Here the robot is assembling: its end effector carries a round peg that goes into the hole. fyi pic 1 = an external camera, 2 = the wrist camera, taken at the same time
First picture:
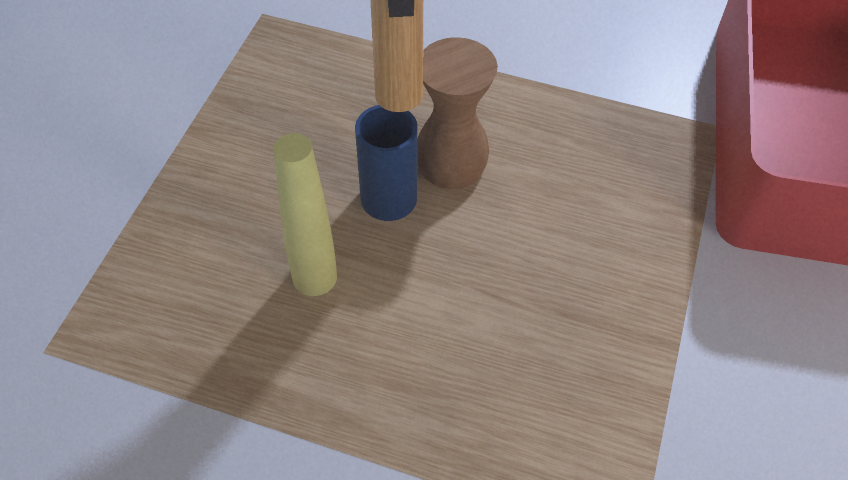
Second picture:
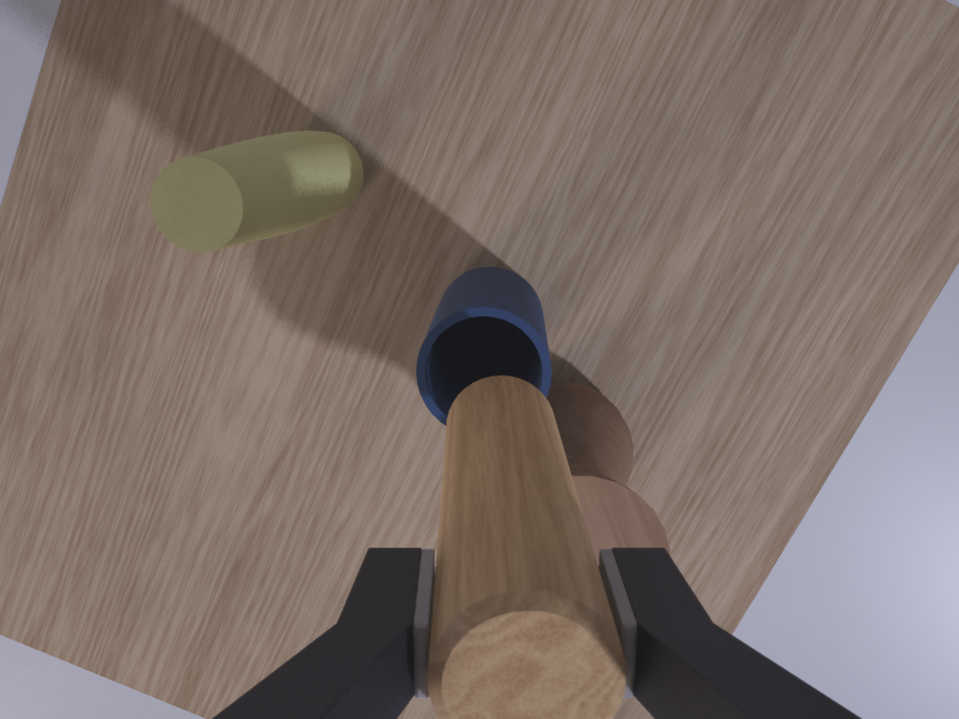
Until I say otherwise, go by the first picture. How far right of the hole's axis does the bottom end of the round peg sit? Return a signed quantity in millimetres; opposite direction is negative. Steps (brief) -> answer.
Leading end at x=399, y=97, hole at x=386, y=127
Gap along the axis ≈ 18.9 mm
Pushed straight in, it lands at x=399, y=120
Its miss has a component of 13.2 px right
Scale that way ≈ 1.7 px/mm
Offset = 13.2 / 1.7 = 7.8 mm
Answer: 7.8
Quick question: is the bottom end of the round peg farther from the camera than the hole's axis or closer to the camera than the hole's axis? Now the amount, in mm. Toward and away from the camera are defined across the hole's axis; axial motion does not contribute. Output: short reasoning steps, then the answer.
The first picture: leading end at x=399, y=97, hole at x=386, y=127
The second picture: leading end at x=500, y=425, hole at x=483, y=373
Let g be the gap along the axis, d the offset away from the first picture's camera, and s the offset to the right in the first picture
s ≈ 7.8 mm
In the first picture it looks 16.5 mm out along the axis: 0.66 g + 0.75 d - 0.01 s = 16.5
In the second picture it looks 5.8 mm across the axis (right is positive): 1.0 d + 0.05 s = 5.8
Solving: g = 19.0 mm, d = 5.4 mm
Answer: 5.4 mm farther
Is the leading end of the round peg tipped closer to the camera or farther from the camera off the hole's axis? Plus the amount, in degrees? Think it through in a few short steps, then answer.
If it were straight, the round peg would be seen about 43° from end-on
It's seen about 46° from end-on
Its rear end leans 46 - 43 = 3° farther from the camera, so its leading end points closer to the camera
Answer: 3° closer
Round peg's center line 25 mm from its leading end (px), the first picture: x=398, y=64
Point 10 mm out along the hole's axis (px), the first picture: x=385, y=115
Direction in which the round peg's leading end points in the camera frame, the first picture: [-0.01, 0.60, 0.80]
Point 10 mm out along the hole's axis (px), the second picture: x=482, y=384
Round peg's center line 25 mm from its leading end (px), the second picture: x=504, y=462
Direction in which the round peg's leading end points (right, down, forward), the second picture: [0.00, -0.26, 0.97]
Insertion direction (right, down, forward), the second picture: [0.05, -0.26, 0.96]
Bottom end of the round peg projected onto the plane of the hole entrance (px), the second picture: x=501, y=402
